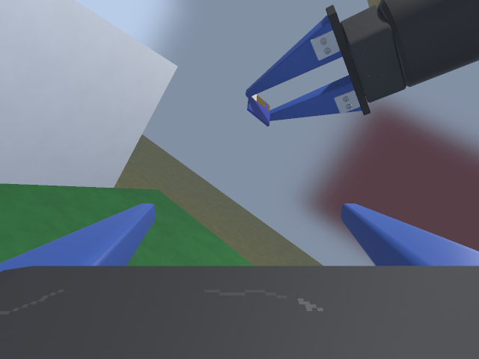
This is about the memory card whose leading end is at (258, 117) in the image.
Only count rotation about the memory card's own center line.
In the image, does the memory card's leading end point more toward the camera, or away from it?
toward
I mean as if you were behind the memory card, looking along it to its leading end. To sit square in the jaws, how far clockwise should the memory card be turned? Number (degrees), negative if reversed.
-19
